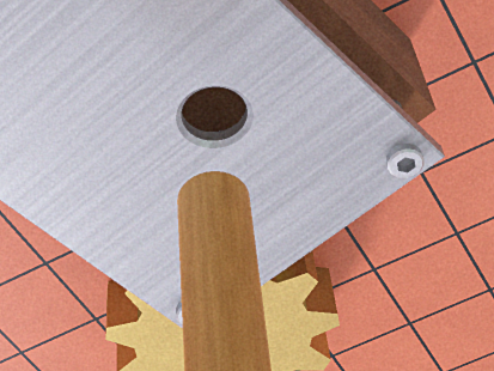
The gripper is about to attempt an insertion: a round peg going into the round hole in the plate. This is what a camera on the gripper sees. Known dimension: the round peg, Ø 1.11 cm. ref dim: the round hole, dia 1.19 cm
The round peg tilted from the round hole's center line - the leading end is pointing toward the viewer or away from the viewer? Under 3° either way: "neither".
neither

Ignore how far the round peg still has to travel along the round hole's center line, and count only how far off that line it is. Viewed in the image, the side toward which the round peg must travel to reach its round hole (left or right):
Right

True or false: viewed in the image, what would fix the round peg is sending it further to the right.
True

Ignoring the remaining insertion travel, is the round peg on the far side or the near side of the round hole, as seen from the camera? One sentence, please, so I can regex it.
It is on the near side.

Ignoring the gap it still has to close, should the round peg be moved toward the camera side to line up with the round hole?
No
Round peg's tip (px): x=213, y=200
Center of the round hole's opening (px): x=214, y=117
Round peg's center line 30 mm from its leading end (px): x=225, y=343
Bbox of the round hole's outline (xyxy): [181, 90, 247, 143]
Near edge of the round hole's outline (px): x=212, y=90
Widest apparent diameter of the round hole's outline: 67 px
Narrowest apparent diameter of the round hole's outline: 54 px
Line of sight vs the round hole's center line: 36°
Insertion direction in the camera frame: [-0.06, -0.56, 0.82]
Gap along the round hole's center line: 30.2 mm
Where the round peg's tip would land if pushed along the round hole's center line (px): x=203, y=88
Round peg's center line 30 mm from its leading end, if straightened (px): x=226, y=347
